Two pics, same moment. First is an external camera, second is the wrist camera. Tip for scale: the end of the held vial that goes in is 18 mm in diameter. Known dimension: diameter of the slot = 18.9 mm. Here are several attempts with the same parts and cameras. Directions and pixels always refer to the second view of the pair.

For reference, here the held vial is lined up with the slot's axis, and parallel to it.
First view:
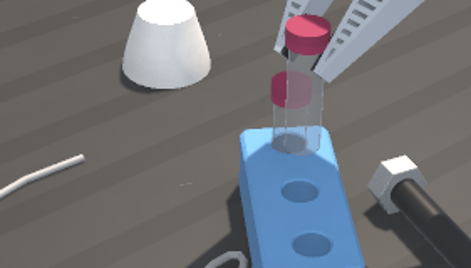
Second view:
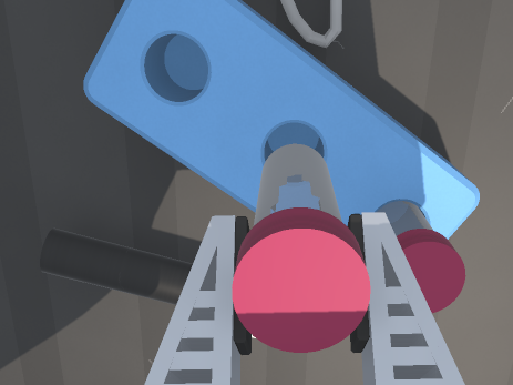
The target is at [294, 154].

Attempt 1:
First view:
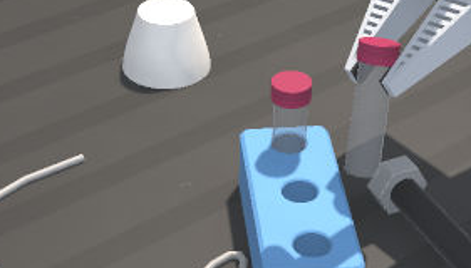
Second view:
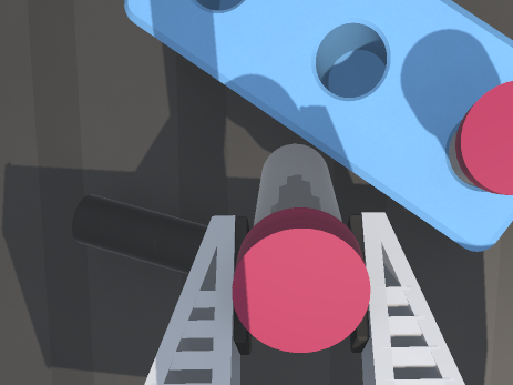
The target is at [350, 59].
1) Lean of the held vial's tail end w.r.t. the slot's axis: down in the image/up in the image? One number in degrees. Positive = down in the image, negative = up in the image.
+16
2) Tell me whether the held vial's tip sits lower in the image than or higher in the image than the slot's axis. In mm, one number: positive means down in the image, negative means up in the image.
+30.3
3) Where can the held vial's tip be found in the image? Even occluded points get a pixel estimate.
[295, 177]
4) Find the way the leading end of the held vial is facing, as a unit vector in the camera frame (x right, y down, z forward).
[0.00, -0.43, 0.90]

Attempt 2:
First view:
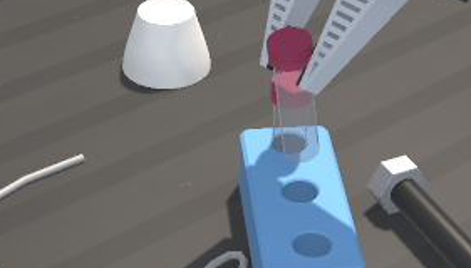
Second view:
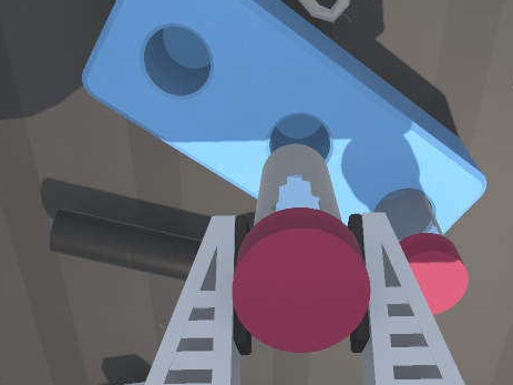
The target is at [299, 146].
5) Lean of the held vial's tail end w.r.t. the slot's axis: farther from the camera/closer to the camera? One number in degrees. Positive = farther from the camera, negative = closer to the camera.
-10
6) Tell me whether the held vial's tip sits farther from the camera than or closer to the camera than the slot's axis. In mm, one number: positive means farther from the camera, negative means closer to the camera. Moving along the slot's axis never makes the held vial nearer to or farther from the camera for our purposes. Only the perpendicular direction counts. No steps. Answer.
-1.8
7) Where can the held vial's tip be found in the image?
[295, 177]
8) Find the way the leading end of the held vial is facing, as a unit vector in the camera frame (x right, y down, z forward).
[0.00, -0.43, 0.90]

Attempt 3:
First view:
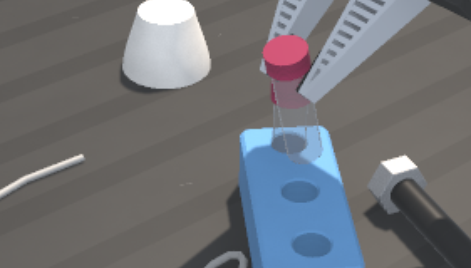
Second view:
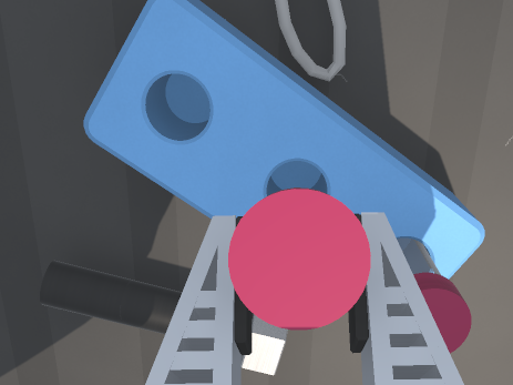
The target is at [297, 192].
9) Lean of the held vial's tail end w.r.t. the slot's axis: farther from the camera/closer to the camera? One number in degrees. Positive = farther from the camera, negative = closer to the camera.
-15
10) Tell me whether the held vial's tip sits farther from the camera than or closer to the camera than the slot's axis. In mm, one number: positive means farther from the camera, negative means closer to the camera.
+2.3
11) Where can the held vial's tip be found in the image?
[297, 224]
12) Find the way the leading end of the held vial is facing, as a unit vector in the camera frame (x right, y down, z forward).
[0.02, -0.18, 0.98]

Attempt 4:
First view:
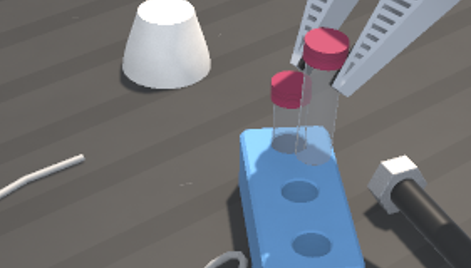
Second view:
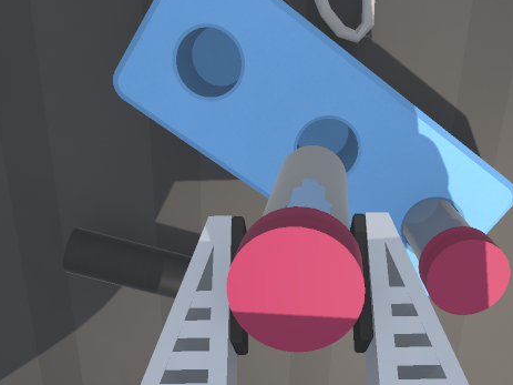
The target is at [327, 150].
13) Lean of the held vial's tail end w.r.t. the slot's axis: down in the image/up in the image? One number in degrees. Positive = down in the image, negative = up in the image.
0
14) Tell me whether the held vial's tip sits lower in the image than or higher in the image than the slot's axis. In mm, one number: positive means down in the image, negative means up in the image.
+2.3
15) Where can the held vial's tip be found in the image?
[312, 178]
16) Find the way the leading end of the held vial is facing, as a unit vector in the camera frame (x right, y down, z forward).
[0.08, -0.42, 0.90]

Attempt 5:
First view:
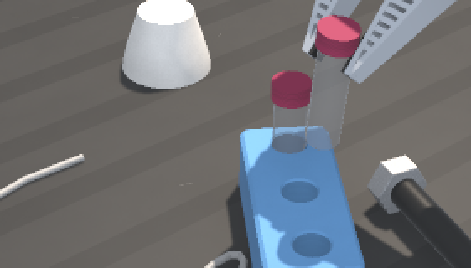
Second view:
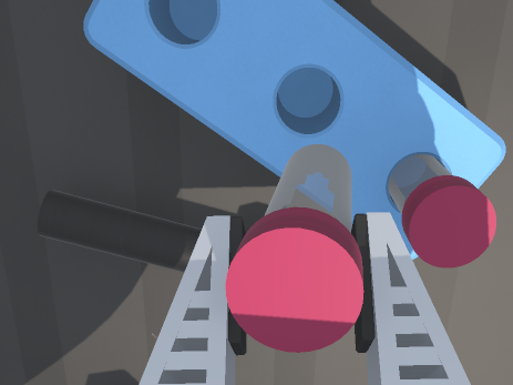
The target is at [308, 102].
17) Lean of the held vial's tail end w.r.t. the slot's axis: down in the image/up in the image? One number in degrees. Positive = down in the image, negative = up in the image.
0
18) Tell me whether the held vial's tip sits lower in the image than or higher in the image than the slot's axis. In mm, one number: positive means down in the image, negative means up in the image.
+16.2
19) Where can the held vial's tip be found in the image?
[317, 177]
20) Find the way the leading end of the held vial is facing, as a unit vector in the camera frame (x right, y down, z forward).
[0.10, -0.43, 0.90]
